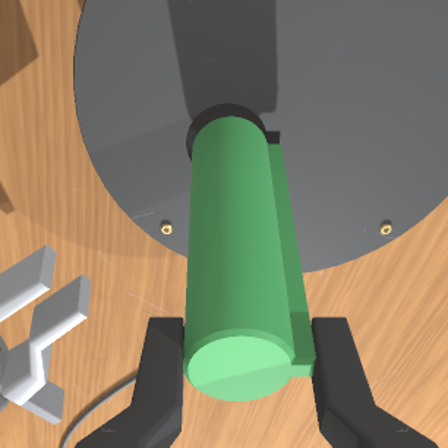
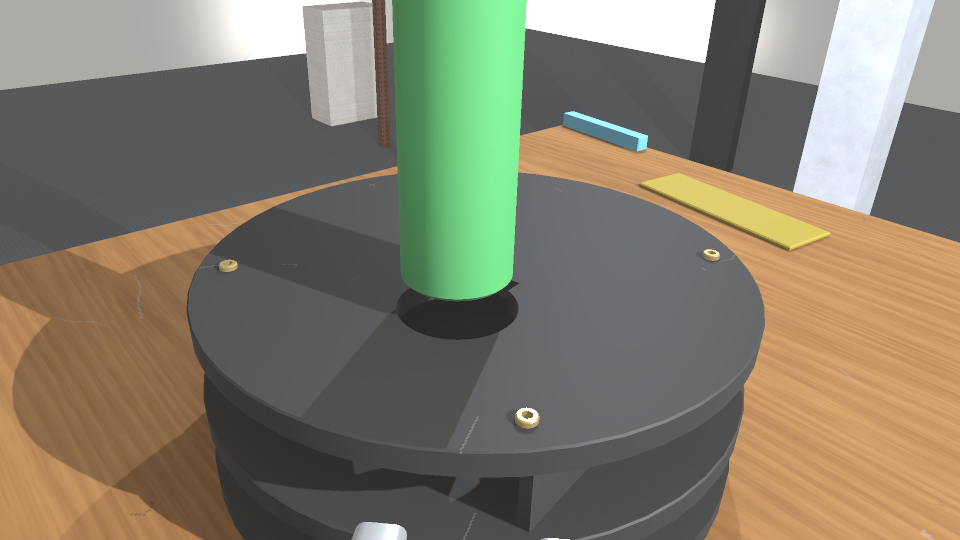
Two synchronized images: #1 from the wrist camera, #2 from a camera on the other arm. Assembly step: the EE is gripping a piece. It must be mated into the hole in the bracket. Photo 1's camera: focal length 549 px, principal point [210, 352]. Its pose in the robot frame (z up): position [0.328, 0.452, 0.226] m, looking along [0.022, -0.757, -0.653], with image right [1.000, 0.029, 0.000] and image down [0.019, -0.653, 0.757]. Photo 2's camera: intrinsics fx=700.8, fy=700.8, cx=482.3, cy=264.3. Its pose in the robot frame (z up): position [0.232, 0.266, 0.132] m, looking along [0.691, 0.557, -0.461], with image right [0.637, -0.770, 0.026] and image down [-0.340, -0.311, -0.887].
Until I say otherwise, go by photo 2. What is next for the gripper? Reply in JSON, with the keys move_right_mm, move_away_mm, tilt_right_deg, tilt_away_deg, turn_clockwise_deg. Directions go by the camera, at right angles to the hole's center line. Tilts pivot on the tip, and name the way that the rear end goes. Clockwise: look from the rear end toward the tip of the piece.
{"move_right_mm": 0.2, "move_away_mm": -1.3, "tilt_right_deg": 0, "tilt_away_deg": 0, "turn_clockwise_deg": 0}
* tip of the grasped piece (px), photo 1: [229, 151]
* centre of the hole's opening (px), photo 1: [226, 143]
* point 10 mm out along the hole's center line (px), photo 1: [227, 159]
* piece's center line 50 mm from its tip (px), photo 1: [234, 246]
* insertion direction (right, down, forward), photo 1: [0.00, -0.76, 0.65]
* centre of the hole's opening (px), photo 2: [457, 305]
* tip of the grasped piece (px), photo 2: [456, 275]
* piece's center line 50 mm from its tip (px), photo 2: [459, 47]
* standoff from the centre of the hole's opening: 7.1 mm
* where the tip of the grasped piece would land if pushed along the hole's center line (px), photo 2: [456, 302]
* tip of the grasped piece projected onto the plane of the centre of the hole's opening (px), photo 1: [229, 141]
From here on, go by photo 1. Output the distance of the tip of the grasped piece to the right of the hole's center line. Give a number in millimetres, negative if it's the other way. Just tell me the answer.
+1.0
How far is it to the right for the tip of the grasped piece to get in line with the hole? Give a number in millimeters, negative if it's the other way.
-1.0
